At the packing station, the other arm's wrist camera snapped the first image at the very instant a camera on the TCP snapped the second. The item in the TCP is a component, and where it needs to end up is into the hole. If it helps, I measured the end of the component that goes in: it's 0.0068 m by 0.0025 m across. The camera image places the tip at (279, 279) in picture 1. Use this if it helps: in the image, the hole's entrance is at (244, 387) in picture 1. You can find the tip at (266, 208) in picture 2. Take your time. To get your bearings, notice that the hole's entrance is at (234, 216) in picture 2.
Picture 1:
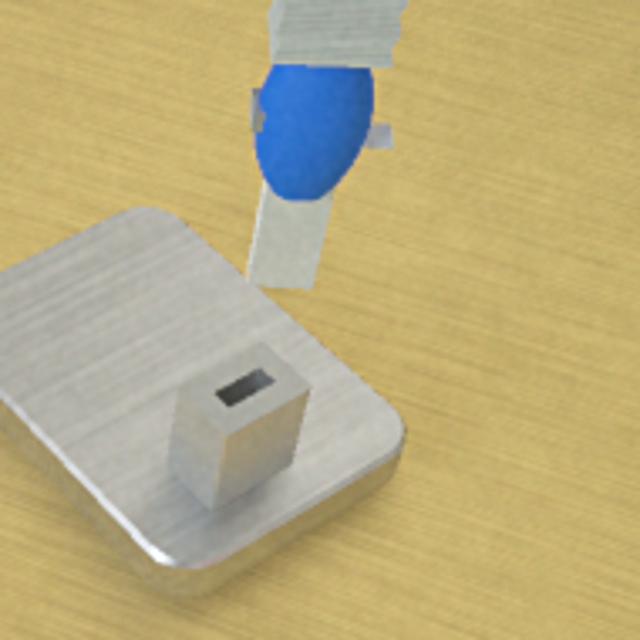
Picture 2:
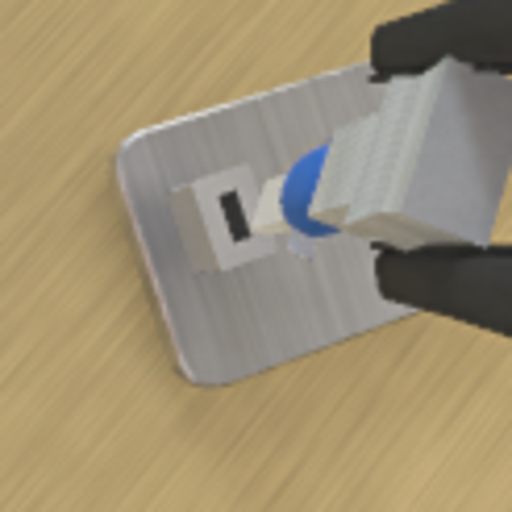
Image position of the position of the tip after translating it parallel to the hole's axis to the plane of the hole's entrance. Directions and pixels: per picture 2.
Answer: (224, 220)

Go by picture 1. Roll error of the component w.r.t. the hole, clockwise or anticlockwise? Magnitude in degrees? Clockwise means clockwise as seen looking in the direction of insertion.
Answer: clockwise, 39°

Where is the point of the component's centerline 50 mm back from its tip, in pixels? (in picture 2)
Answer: (424, 162)

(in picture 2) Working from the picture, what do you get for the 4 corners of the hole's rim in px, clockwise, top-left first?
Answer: (217, 195), (235, 189), (252, 237), (233, 243)

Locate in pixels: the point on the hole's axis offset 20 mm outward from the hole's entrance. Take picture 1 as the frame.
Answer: (270, 259)

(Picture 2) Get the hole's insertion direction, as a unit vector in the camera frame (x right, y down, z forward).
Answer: [-0.37, 0.12, 0.92]

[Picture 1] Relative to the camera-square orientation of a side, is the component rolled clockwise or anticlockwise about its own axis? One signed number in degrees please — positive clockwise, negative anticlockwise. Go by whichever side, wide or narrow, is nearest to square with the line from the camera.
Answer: -11

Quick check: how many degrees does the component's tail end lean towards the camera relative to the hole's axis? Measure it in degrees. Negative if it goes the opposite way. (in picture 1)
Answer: 0

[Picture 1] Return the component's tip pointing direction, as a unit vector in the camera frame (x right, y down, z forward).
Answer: [0.01, 0.62, 0.79]

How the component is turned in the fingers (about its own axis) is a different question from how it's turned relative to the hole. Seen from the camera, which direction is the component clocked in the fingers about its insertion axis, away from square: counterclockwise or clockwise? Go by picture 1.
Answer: clockwise

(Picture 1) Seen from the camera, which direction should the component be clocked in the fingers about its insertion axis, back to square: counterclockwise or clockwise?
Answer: counterclockwise

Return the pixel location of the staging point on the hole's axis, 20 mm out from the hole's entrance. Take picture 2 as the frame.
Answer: (281, 202)

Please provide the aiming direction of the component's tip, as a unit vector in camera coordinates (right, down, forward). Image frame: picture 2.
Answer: [-0.38, 0.12, 0.92]

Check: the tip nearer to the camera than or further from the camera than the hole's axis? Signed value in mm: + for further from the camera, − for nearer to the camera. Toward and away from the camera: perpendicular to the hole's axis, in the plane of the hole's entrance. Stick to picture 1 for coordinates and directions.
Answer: -1.0

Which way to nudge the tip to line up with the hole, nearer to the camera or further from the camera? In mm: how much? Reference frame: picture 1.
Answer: further, 1.0 mm

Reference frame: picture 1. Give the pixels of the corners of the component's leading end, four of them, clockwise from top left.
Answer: (246, 269), (310, 272), (312, 289), (247, 286)

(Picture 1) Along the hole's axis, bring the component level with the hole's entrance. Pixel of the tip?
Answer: (254, 395)
